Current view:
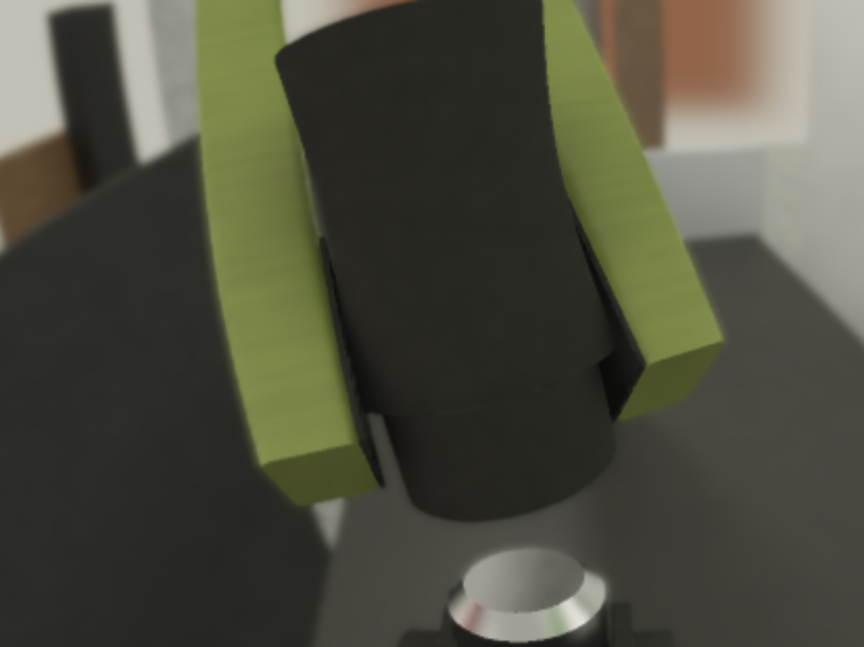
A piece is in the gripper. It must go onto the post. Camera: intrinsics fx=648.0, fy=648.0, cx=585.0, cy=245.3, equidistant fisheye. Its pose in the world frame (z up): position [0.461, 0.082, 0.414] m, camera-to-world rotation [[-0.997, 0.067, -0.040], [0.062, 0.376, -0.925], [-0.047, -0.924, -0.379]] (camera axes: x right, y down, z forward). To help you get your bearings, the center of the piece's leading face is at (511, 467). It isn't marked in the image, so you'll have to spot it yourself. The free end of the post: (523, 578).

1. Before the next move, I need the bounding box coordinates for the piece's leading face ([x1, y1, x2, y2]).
[408, 422, 616, 524]
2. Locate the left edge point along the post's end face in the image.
(463, 583)
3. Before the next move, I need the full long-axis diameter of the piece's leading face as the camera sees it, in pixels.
214
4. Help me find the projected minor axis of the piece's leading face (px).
89
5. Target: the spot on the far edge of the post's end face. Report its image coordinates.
(520, 548)
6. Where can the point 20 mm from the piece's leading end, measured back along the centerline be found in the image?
(458, 264)
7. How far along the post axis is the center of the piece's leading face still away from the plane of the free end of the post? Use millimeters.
13 mm
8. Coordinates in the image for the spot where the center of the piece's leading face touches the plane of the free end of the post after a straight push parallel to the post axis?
(524, 579)
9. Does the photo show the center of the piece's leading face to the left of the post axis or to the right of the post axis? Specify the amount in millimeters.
0 mm
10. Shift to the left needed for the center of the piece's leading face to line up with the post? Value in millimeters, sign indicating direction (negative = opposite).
0
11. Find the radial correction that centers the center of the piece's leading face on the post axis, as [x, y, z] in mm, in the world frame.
[0.1, -0.2, -0.1]
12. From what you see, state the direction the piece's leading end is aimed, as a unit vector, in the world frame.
[-0.15, 0.27, -0.95]
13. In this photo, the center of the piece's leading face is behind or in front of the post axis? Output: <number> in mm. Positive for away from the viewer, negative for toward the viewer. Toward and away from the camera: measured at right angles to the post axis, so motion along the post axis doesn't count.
0
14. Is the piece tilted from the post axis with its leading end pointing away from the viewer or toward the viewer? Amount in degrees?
1.2° away
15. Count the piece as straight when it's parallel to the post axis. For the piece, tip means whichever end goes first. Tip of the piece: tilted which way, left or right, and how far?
8.8° to the right
